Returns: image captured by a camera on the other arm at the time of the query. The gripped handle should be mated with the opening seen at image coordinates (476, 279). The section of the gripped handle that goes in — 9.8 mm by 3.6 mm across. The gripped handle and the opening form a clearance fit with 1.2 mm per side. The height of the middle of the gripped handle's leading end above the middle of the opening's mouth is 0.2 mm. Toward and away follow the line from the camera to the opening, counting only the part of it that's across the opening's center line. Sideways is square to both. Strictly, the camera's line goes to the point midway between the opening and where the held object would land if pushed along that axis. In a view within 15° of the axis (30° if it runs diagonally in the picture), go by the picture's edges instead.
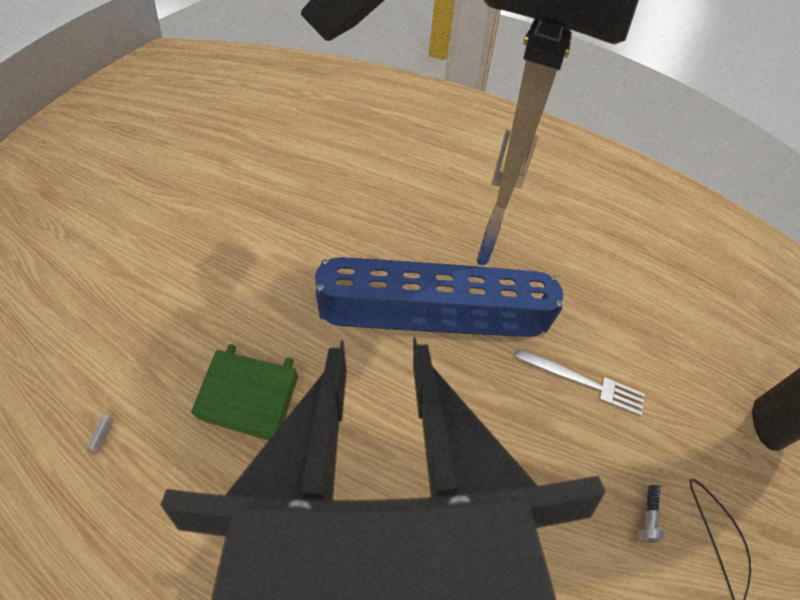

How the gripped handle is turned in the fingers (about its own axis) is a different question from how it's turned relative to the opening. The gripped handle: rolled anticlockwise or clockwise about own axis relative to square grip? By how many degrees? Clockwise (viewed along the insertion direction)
Anticlockwise, 20°
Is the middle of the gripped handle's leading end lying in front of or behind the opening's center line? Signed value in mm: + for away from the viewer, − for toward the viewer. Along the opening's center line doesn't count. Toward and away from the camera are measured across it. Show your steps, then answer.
Bottom at (481, 263), opening at (476, 279)
Gap along the axis ≈ 0.2 mm
Pushed straight in, it lands at (481, 264)
Its miss has a component of 15.7 px away from the viewer
Scale that way ≈ 1.07 px/mm
Offset = 15.7 / 1.07 = 14.7 mm
=> 14.7
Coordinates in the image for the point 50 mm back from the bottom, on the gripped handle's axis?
(498, 212)
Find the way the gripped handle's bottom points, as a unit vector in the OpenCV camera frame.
[-0.06, 0.58, 0.82]
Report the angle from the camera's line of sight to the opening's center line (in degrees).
40°
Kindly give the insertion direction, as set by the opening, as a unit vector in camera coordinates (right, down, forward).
[-0.06, 0.58, 0.82]
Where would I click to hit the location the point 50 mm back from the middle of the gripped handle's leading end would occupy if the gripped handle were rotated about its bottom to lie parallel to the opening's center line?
(498, 212)
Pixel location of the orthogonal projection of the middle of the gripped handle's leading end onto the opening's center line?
(476, 278)
